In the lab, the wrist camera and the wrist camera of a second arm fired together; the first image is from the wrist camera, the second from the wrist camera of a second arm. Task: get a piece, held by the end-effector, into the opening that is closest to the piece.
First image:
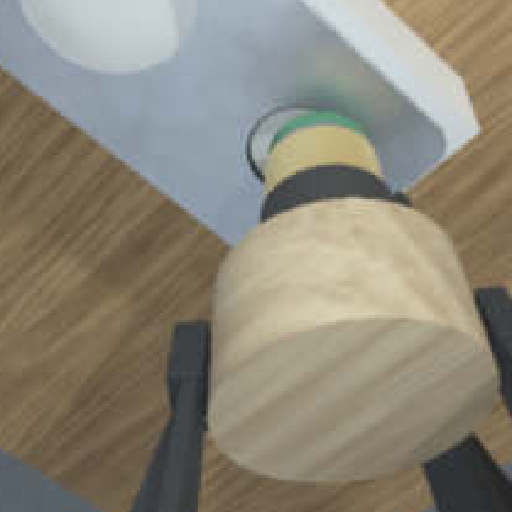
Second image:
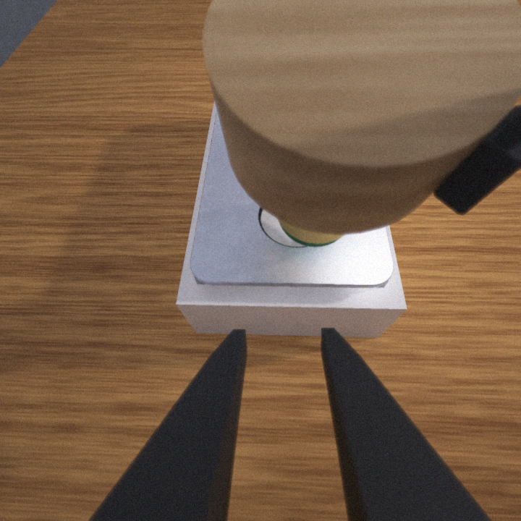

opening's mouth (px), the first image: (298, 153)
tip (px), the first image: (318, 149)
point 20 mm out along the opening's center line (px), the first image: (292, 192)
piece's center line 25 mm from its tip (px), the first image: (327, 211)
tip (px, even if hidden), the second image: (313, 214)
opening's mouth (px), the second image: (296, 215)
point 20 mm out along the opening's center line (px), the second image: (299, 182)
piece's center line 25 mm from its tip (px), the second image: (322, 182)
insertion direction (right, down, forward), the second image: [0.03, 0.51, 0.86]
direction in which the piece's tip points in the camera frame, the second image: [0.04, 0.30, 0.95]
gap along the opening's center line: 3.4 mm
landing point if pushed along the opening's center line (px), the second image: (312, 219)
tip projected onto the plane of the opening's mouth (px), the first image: (318, 143)
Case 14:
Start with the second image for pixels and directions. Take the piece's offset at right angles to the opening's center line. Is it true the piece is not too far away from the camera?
Yes
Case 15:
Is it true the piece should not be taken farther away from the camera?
No
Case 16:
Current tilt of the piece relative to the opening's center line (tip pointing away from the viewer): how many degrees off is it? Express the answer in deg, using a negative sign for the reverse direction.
+13
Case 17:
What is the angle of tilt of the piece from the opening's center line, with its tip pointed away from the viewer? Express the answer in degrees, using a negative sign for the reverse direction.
+13
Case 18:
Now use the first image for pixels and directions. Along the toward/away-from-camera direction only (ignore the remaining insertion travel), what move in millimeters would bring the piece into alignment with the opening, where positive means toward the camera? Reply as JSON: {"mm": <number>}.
{"mm": -4.6}
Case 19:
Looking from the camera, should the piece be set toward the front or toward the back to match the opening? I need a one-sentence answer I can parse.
It should be set toward the back.
